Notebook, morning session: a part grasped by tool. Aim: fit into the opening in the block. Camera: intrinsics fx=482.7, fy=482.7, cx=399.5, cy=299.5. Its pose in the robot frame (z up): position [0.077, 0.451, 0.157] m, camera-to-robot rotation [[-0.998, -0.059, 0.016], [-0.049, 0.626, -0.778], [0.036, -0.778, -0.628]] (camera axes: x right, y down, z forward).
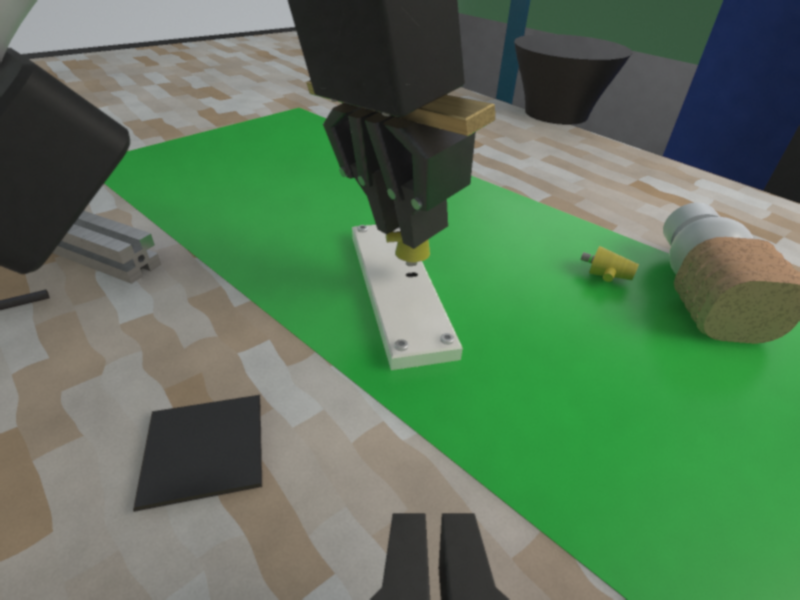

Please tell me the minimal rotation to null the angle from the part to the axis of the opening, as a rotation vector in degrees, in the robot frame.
[2, 1, 0]
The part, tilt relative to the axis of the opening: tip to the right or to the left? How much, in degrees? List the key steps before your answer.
Tip at [411, 264]
10 mm back along its center line: [412, 247]
If it were straight, that would be at [412, 247]
The difference has a component of 0.2 px to the right
At about 2.03 px/mm, that's 0.2 / 2.03 = 0.1 mm
Its upper end leans asin(0.1 / 10) = 1° that way, so its tip points to the left
=> 1° left
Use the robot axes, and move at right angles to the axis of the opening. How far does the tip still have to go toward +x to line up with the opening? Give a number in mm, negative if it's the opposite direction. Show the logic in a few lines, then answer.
Move to the right ≈ 0.5 mm, along [-1.00, 0.01, 0.00]
Move away from the viewer ≈ 3.7 mm, along [-0.01, -1.00, 0.00]
x: 0.5 × -1.0 + 3.7 × -0.01 = -0.5 mm
=> -0.5
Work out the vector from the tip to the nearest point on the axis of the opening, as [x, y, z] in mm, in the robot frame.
[-0.5, -3.7, 0.0]
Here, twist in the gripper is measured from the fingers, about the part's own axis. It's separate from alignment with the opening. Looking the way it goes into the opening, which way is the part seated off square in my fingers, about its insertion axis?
Clockwise
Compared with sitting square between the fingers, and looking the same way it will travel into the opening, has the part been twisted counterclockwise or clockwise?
clockwise
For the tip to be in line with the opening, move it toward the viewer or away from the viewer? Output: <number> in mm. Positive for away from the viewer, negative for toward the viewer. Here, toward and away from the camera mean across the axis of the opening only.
3.7
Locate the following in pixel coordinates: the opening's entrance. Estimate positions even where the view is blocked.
[411, 274]
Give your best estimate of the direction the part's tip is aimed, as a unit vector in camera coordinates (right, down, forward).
[-0.04, 0.76, 0.65]
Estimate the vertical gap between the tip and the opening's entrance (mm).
9.2
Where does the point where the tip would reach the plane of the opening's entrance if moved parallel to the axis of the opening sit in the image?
[410, 278]
